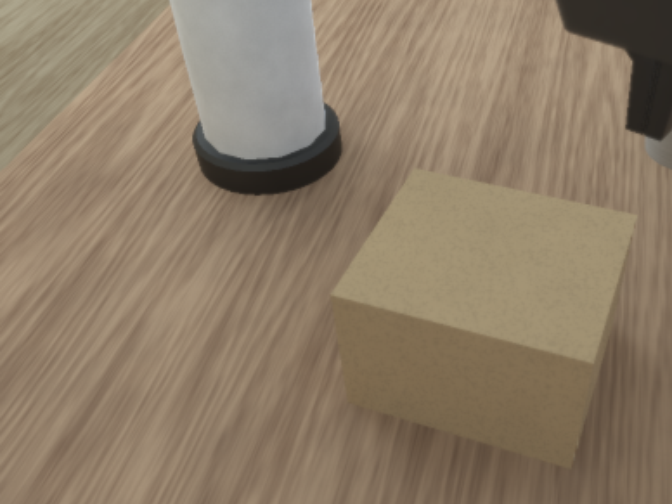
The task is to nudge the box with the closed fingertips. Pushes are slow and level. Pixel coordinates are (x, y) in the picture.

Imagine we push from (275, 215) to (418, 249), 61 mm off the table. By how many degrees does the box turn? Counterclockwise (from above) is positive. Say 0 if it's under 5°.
0

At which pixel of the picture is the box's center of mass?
(488, 311)
